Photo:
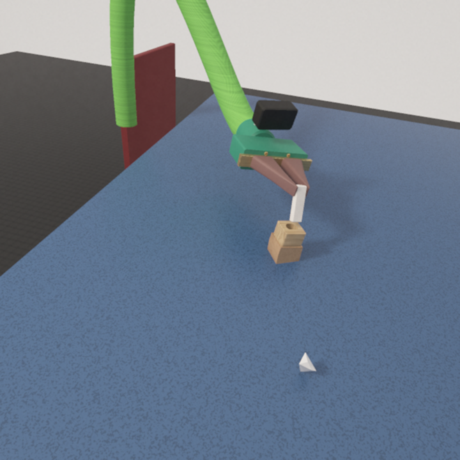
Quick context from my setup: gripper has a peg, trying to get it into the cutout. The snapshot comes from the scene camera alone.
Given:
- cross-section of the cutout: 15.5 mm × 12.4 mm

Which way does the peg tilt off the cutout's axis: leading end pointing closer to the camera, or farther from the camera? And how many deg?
17° closer
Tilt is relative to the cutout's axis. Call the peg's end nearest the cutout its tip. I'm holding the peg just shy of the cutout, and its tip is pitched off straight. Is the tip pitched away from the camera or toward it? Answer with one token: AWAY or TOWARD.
TOWARD
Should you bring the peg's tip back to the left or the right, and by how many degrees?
The left, 12°
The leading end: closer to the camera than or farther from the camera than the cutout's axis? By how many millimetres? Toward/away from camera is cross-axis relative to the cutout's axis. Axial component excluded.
Can't tell exactly from this view: somewhere between 2.0 mm closer and 8.0 mm farther. A closer look or another angle would help.
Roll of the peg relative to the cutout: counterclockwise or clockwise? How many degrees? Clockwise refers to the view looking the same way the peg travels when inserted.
Hard to tell from this view: somewhere between 28° clockwise and 12° counterclockwise. A closer look or another angle would help.
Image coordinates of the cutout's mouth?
[291, 227]
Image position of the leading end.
[295, 221]
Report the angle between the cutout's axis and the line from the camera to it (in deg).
60
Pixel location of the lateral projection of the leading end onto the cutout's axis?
[293, 222]
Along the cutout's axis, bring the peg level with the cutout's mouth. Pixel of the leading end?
[293, 226]
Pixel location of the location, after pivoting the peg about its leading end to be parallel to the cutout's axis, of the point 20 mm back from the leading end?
[300, 207]
